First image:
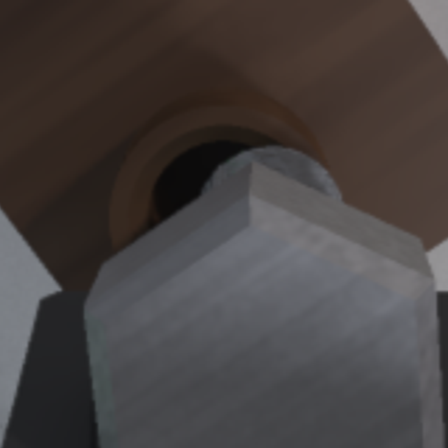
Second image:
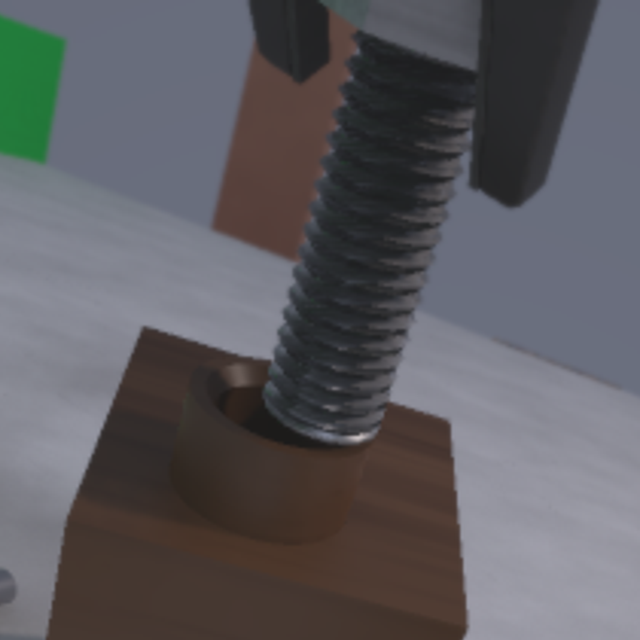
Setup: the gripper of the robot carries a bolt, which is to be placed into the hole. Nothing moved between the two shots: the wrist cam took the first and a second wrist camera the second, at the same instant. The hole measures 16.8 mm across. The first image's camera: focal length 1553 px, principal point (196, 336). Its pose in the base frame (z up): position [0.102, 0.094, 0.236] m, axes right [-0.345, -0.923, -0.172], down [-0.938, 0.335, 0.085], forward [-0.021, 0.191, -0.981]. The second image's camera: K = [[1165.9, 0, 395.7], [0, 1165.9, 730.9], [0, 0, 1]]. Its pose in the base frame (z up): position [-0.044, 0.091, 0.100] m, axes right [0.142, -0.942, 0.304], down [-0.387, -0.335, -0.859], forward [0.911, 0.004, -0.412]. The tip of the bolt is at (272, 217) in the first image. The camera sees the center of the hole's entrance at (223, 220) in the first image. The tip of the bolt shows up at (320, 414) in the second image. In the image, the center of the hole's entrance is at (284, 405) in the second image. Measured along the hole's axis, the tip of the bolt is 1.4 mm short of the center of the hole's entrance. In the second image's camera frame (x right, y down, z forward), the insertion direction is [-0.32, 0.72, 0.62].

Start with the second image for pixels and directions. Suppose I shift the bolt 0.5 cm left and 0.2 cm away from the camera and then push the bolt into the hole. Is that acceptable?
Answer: Yes. It's already straight, so go ahead.
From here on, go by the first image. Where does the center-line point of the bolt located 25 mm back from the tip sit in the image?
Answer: (270, 275)
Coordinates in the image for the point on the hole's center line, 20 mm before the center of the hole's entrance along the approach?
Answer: (221, 266)
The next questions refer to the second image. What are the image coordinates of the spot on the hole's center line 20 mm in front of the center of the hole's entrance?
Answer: (326, 257)
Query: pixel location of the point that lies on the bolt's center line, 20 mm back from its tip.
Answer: (363, 263)
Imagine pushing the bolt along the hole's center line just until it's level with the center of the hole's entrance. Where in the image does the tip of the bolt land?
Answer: (317, 424)
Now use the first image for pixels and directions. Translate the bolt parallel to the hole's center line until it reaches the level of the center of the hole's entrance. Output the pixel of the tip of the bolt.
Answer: (271, 214)
